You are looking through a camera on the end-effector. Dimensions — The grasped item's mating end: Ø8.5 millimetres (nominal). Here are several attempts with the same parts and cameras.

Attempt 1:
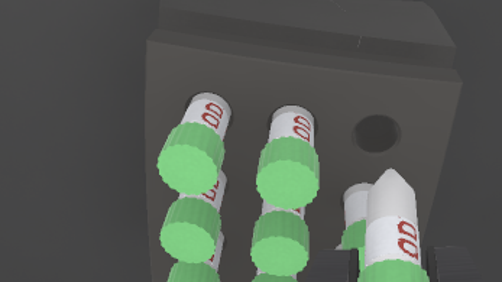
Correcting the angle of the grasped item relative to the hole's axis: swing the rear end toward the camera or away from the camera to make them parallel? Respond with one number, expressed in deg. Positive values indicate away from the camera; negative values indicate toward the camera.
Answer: -1
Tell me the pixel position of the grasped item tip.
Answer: (390, 173)

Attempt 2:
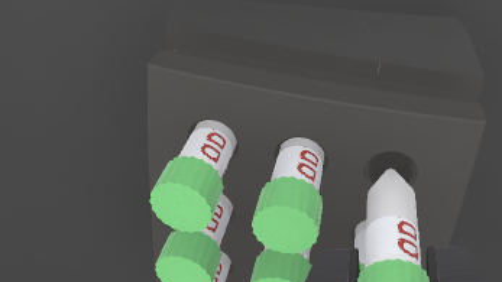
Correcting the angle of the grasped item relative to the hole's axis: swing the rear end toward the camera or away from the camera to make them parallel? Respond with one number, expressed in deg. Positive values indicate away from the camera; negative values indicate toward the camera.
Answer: 0
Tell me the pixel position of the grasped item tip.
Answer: (390, 173)

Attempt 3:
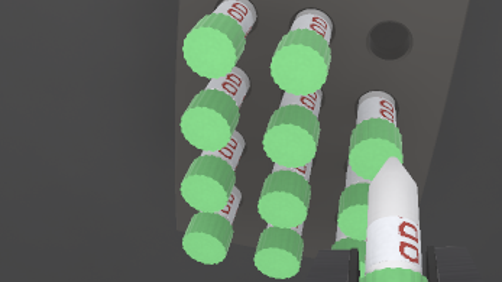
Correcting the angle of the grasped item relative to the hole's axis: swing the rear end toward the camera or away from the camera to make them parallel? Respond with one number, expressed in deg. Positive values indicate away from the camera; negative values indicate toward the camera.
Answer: -8
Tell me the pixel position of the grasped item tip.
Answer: (392, 160)
